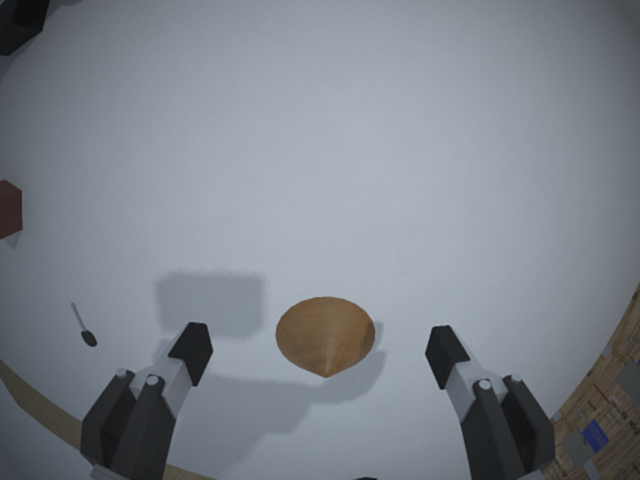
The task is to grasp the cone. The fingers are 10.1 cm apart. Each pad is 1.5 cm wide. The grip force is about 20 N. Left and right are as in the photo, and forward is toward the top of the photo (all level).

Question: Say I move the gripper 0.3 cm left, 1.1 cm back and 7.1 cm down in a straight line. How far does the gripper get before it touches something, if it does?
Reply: About 6.6 cm
